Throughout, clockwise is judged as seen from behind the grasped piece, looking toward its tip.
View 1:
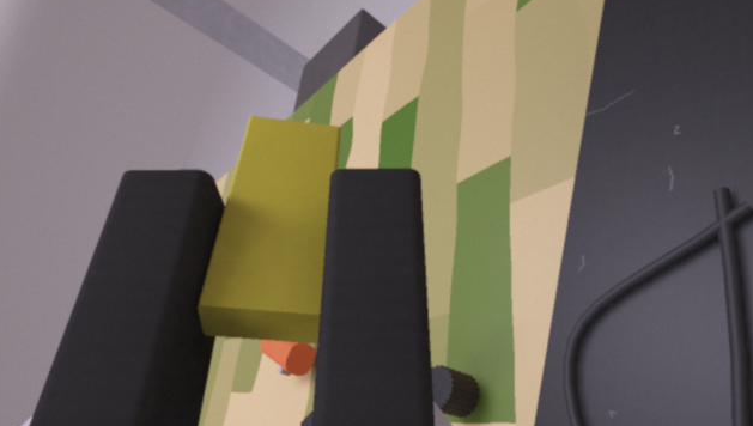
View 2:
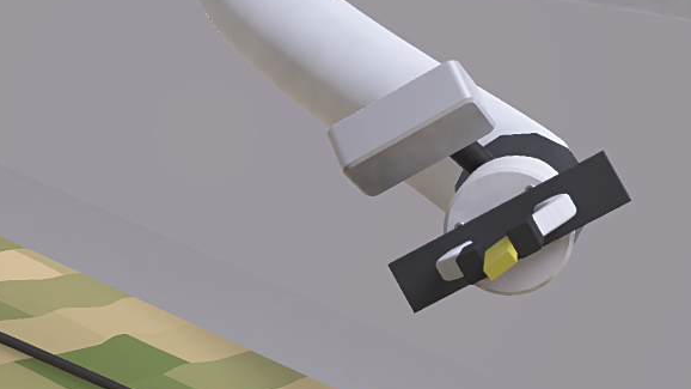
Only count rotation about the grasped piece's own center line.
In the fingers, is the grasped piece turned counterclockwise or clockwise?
Clockwise
